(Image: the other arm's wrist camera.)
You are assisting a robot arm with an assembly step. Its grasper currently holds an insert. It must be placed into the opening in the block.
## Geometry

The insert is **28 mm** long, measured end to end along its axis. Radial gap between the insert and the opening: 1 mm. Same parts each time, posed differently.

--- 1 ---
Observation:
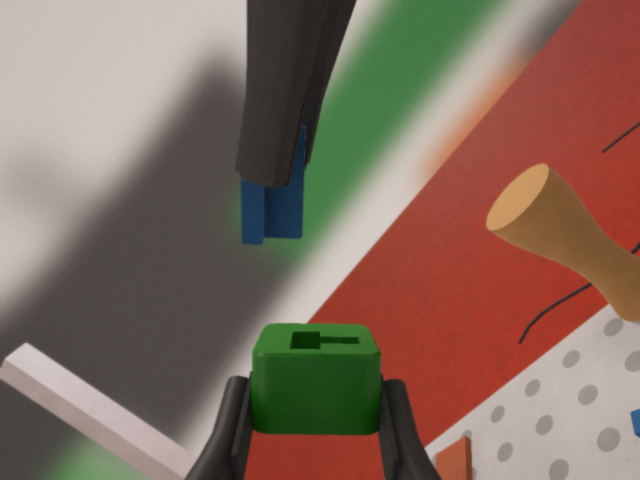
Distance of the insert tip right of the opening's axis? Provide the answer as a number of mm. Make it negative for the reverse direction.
-13.1

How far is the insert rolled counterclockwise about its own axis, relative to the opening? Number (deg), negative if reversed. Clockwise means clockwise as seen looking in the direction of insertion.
1

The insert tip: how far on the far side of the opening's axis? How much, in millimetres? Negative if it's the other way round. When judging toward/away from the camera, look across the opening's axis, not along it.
7.7

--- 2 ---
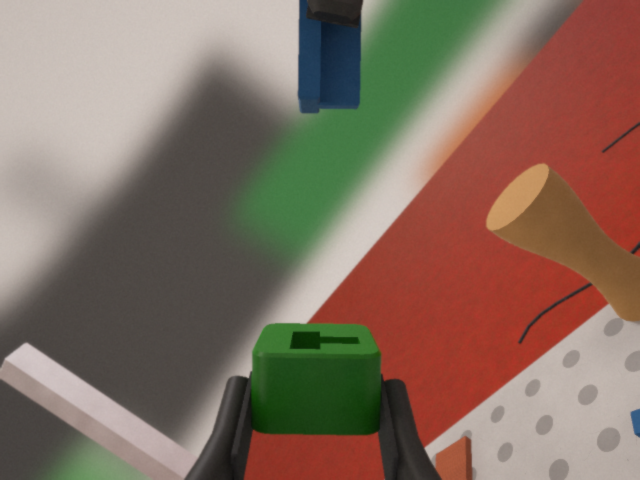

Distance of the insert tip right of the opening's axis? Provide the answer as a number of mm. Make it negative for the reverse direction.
0.0

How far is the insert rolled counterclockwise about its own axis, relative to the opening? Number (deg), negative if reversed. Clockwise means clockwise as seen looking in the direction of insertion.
0

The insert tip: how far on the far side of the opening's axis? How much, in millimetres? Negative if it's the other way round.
0.0

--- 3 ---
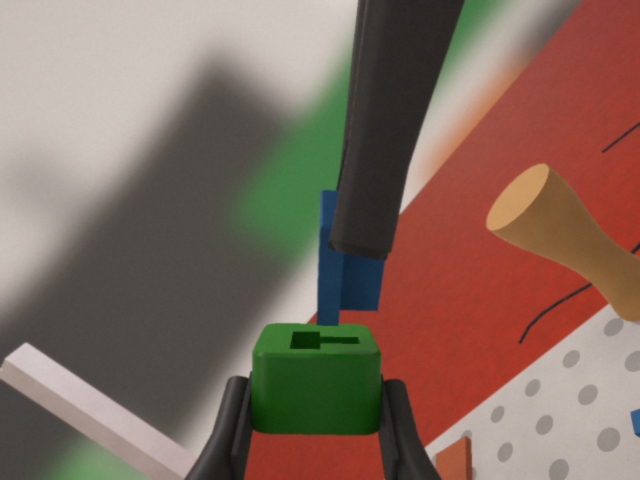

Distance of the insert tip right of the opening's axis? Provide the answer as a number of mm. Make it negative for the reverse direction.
5.0

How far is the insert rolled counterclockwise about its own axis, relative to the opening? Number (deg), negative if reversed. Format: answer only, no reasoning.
0

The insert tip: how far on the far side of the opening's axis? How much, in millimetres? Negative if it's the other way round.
-0.1

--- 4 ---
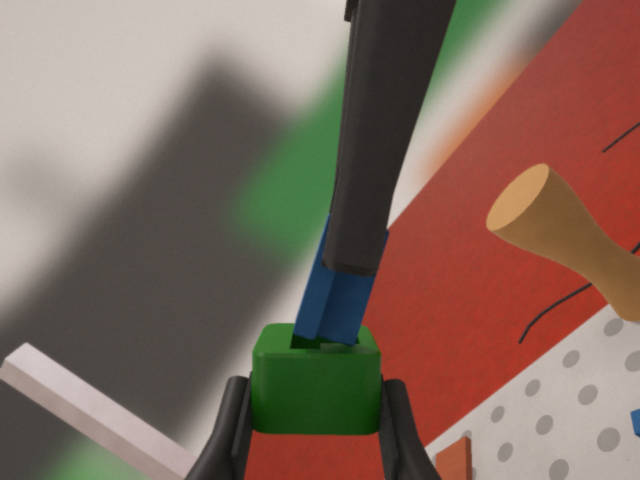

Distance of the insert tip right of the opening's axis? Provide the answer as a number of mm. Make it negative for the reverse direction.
-0.5

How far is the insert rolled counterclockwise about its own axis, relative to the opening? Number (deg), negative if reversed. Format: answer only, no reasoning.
0

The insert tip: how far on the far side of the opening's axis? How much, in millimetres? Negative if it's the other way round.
-4.7

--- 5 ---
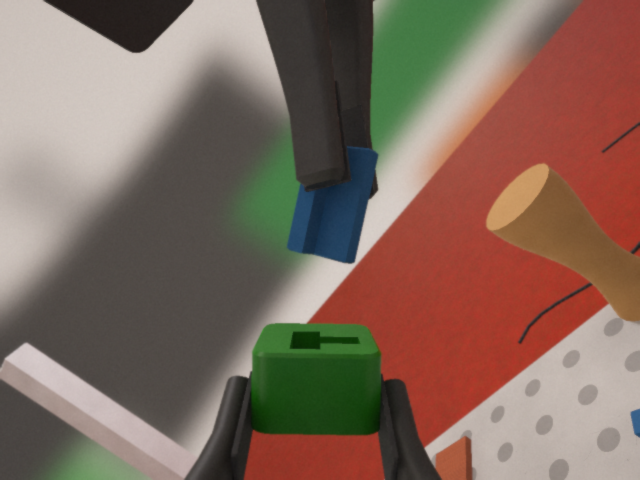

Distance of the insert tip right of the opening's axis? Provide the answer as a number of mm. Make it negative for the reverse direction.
-0.2

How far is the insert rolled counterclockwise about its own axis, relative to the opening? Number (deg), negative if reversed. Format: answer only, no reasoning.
-36

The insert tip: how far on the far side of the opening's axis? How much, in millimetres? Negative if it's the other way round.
4.3

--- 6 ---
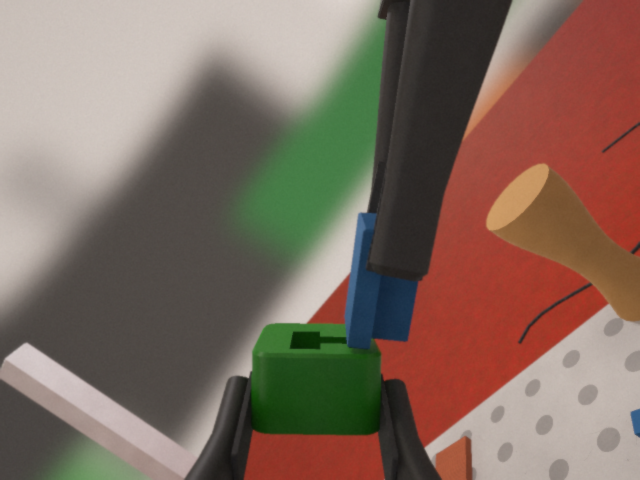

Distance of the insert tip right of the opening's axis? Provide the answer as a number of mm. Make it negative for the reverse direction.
12.0

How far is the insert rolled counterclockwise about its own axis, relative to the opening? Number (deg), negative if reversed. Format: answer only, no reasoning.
0

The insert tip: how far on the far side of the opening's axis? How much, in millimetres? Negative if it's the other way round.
-0.9

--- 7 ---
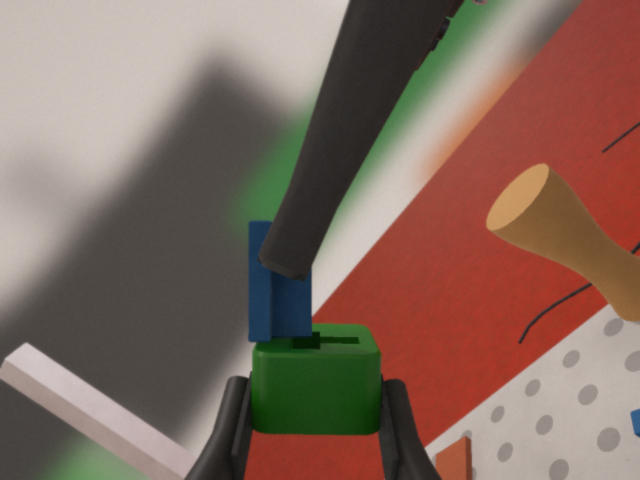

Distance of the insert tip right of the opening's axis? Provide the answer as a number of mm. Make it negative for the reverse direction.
-10.5

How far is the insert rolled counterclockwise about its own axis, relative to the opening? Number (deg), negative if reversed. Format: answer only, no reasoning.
0

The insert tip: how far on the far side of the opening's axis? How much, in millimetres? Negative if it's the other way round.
0.8

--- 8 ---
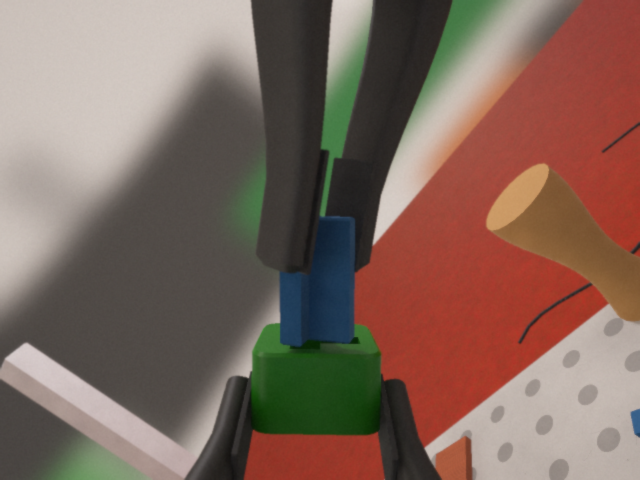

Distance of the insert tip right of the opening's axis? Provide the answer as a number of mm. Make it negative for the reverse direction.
-0.9

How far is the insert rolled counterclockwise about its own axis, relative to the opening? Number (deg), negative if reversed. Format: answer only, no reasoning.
-19

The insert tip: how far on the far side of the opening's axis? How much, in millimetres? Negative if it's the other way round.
-5.6
